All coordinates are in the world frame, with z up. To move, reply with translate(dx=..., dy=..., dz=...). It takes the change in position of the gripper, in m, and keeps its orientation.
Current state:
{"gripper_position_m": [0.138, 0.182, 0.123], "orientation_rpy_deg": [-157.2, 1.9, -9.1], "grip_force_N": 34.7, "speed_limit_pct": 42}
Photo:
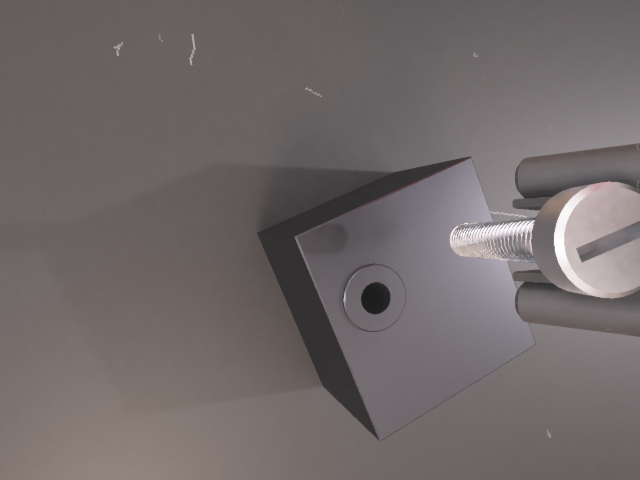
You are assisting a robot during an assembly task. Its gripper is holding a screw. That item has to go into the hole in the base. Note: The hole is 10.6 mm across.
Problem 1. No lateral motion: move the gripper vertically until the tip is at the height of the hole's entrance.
translate(dx=0.000, dy=0.000, dz=-0.021)
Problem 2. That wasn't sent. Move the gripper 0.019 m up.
translate(dx=0.000, dy=0.000, dz=0.019)
